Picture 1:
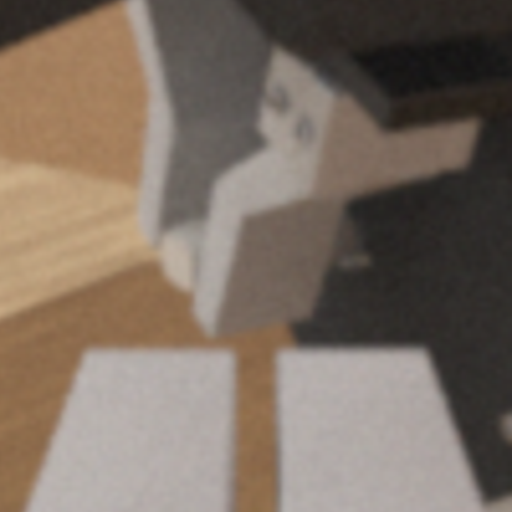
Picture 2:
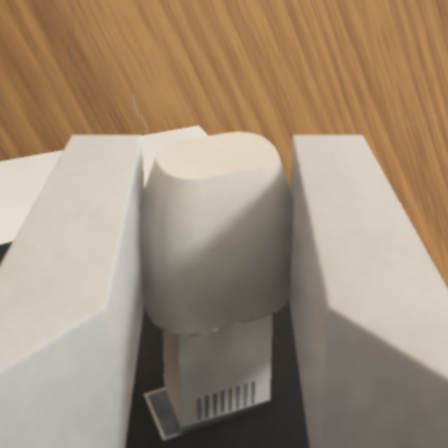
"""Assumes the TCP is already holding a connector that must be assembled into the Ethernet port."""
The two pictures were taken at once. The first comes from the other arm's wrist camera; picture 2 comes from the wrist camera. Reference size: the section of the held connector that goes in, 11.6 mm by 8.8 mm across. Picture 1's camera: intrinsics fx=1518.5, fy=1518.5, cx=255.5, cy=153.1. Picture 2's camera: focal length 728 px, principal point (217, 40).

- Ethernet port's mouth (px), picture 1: (347, 236)
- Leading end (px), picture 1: (336, 229)
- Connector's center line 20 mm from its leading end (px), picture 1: (244, 248)
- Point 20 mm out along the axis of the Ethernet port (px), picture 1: (254, 256)
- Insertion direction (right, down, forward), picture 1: [0.88, -0.16, 0.44]
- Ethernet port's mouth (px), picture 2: (200, 400)
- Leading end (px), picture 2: (216, 394)
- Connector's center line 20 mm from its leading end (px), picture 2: (216, 261)
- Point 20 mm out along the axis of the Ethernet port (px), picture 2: (199, 267)
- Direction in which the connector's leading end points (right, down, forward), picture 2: [0.00, 0.94, 0.34]
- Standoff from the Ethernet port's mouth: 1.2 mm
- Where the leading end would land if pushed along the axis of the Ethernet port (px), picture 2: (216, 402)
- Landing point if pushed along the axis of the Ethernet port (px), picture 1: (342, 228)

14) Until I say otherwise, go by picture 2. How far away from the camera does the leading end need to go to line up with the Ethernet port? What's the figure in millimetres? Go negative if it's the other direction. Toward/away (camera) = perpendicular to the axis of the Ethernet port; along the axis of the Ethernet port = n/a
0.3

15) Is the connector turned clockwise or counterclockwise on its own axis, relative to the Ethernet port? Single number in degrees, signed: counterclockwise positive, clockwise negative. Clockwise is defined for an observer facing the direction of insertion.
-2

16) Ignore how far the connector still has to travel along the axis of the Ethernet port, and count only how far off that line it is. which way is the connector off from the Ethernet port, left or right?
right

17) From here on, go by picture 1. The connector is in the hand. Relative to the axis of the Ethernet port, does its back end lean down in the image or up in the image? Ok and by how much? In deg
1° up
